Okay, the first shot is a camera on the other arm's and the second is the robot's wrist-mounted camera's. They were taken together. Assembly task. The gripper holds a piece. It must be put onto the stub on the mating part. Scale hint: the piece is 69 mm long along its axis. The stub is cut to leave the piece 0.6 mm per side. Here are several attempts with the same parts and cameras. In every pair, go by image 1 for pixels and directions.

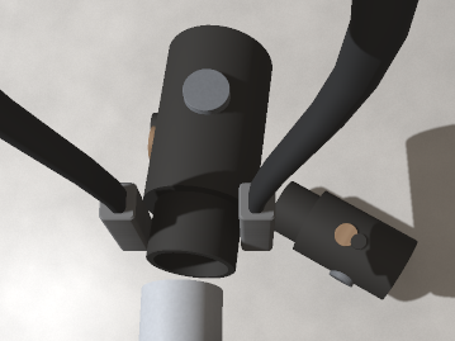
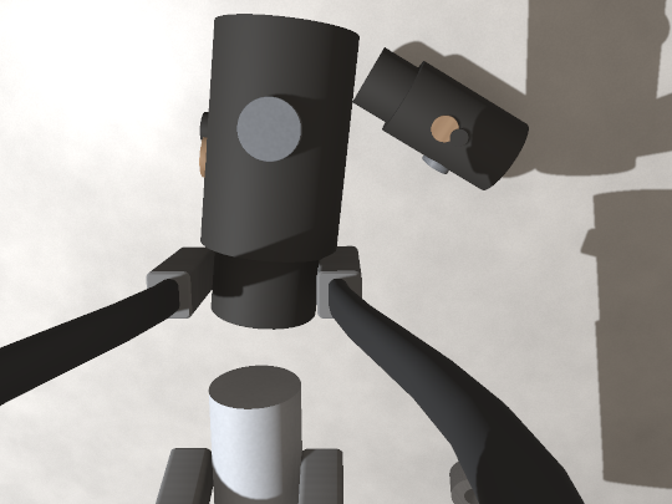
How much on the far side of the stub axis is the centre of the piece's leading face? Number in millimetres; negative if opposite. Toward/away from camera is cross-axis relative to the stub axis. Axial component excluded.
16.7
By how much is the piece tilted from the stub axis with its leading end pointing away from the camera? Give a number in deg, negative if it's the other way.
1
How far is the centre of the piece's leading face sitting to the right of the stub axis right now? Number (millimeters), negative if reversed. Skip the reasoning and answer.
2.1
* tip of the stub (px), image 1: (182, 290)

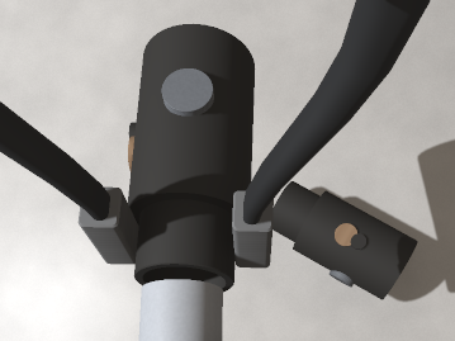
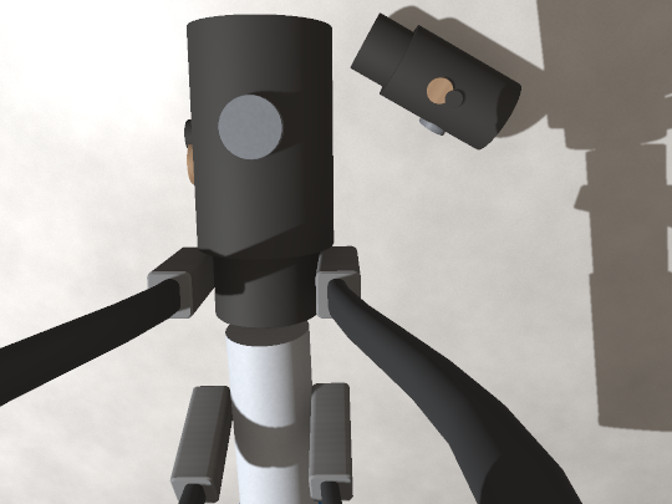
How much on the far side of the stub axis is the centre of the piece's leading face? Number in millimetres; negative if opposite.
3.3
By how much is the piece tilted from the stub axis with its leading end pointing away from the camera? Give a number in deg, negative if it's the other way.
-3
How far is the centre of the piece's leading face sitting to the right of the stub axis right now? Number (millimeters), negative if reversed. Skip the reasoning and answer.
0.4
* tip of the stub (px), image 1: (182, 290)
